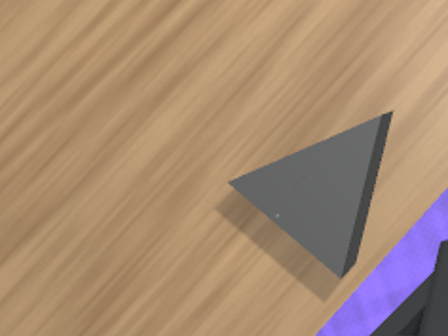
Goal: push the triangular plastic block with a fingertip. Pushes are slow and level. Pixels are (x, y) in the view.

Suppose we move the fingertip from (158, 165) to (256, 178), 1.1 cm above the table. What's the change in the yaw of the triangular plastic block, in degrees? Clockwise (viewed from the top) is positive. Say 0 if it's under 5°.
0
